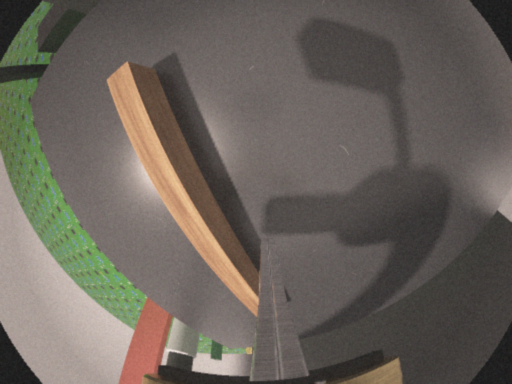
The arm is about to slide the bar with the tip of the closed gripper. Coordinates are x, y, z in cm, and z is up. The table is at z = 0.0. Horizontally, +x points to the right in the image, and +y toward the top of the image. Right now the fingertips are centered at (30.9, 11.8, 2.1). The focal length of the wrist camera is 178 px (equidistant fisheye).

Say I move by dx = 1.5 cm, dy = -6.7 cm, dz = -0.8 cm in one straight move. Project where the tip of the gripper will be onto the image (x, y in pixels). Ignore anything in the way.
(279, 286)

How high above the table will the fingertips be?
1.3 cm

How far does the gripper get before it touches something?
All the way

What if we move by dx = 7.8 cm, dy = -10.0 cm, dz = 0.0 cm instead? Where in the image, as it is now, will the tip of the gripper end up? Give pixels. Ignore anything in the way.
(331, 300)

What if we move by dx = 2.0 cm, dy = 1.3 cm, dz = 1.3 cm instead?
(303, 238)
